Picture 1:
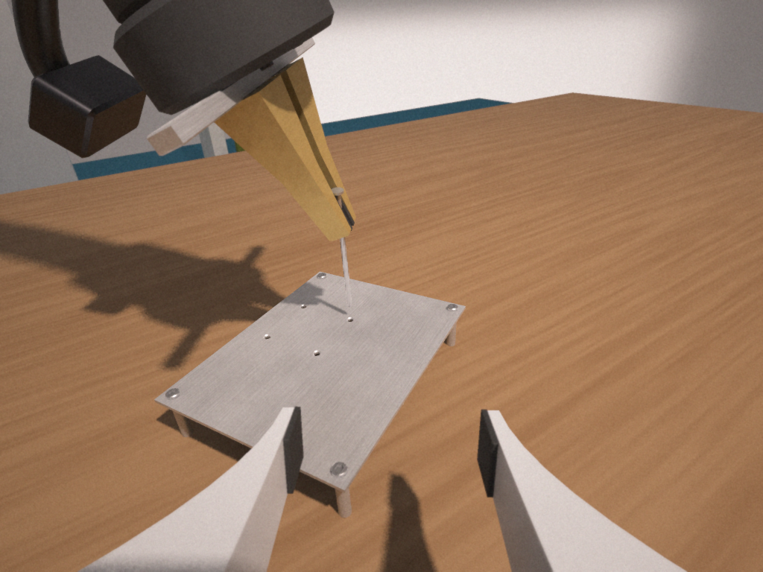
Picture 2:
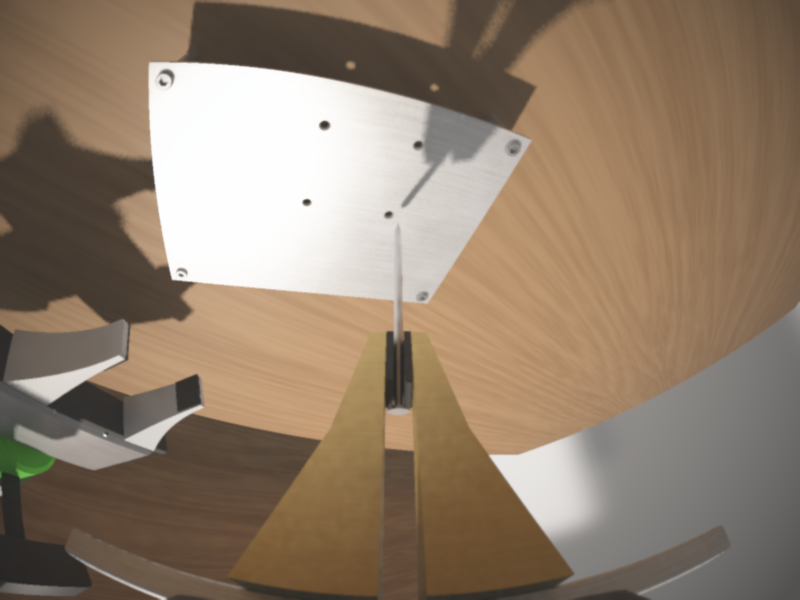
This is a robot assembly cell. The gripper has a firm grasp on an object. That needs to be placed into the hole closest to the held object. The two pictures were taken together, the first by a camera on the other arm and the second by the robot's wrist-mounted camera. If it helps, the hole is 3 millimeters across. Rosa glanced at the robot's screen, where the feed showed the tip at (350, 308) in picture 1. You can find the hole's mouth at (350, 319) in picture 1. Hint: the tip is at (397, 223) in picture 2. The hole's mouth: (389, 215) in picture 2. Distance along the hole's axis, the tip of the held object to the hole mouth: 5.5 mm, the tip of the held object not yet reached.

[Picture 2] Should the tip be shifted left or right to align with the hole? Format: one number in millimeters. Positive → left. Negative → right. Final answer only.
+2.5

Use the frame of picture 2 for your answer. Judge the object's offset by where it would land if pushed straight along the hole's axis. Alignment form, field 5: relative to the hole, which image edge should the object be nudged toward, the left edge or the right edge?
Left edge

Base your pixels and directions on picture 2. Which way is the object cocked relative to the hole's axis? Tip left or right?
Right

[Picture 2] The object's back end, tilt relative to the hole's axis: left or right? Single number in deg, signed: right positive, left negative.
-7.8
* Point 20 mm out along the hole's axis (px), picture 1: (347, 287)
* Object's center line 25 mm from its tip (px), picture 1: (345, 270)
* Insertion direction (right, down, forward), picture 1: [0.04, 0.86, 0.51]
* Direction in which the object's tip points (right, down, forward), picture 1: [0.04, 0.78, 0.62]
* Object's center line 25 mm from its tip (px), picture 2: (398, 278)
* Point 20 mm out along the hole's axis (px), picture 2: (396, 253)
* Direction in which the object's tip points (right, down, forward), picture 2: [0.00, -0.82, 0.57]
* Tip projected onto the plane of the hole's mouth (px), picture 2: (395, 214)
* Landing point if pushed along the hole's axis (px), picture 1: (350, 316)
